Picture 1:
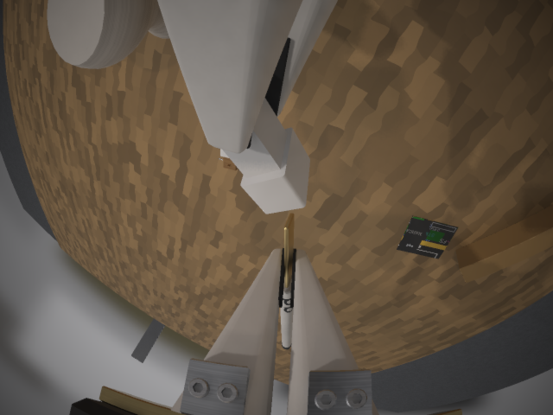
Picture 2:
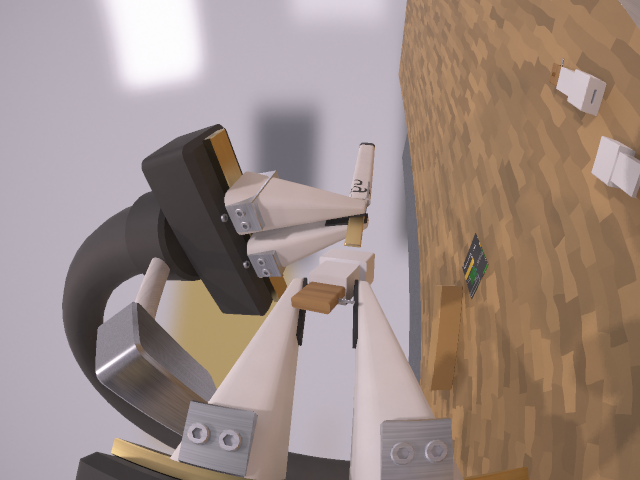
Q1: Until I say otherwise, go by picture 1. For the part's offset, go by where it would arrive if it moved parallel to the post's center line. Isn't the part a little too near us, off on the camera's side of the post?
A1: No

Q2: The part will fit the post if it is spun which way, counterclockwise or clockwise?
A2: clockwise

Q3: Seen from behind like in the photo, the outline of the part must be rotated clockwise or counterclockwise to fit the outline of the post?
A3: clockwise

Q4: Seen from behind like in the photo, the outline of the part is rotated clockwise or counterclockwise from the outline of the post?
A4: counterclockwise

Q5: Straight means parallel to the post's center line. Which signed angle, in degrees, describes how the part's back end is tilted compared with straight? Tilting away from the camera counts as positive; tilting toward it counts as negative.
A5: -8°

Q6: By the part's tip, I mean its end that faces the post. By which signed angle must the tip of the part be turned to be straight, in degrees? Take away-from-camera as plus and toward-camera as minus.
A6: -8°

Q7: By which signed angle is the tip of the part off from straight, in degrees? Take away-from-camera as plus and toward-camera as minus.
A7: +8°

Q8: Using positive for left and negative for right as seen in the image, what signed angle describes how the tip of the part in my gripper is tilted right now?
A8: -25°

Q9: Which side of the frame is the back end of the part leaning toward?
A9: Left

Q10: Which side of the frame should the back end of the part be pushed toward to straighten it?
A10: Right
